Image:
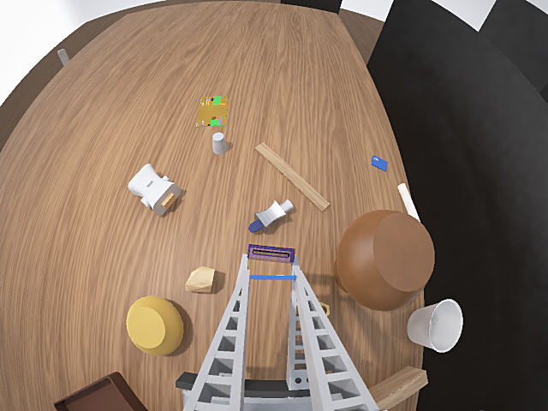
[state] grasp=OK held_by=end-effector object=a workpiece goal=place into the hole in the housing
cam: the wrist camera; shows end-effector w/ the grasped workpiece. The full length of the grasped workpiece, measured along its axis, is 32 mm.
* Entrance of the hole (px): (271, 253)
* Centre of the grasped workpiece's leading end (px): (270, 276)
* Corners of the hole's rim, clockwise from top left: (252, 249), (290, 253), (289, 257), (252, 253)
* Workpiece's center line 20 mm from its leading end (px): (271, 277)
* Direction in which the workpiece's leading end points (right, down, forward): [-0.06, 0.29, 0.95]
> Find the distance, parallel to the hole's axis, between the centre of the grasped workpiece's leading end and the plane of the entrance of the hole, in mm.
Can't tell exactly from nearly end-on: roughly 0 to 4 mm. A side view would settle it.
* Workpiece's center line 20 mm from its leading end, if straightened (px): (271, 277)
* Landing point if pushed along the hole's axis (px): (270, 276)
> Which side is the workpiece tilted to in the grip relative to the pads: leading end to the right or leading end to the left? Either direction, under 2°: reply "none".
none
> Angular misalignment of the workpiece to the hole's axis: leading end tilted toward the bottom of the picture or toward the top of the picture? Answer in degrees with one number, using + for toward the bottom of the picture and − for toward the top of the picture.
0
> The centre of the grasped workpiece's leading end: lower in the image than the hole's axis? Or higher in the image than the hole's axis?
Lower
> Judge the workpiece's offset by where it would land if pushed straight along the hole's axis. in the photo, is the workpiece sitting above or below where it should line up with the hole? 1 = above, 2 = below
2
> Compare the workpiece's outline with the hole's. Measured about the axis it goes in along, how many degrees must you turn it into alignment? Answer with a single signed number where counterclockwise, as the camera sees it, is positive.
-5 degrees
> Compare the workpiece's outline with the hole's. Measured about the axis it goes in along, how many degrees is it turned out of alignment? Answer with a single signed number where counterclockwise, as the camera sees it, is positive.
+5 degrees
